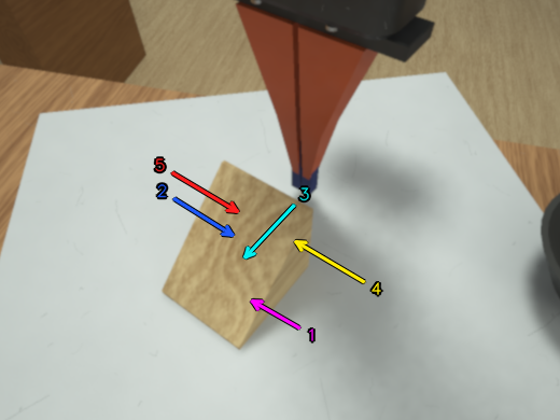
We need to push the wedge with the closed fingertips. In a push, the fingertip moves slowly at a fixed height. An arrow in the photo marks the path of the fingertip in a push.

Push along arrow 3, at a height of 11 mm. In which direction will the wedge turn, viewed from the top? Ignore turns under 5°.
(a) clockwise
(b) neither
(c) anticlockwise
b
